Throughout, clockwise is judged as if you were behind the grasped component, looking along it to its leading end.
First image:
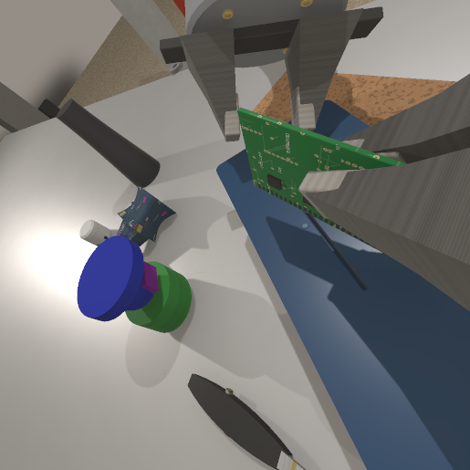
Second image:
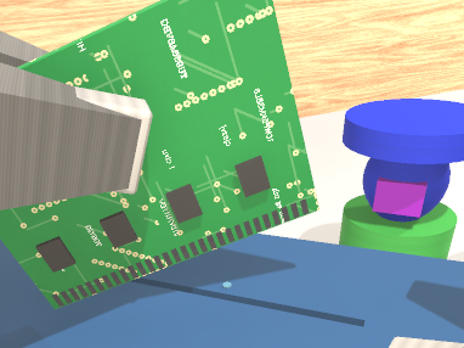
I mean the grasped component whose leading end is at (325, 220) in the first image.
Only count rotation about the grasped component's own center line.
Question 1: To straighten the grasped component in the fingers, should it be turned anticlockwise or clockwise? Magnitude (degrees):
Anticlockwise, 6 deg
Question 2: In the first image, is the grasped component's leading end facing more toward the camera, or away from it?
Away
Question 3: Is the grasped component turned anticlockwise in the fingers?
No
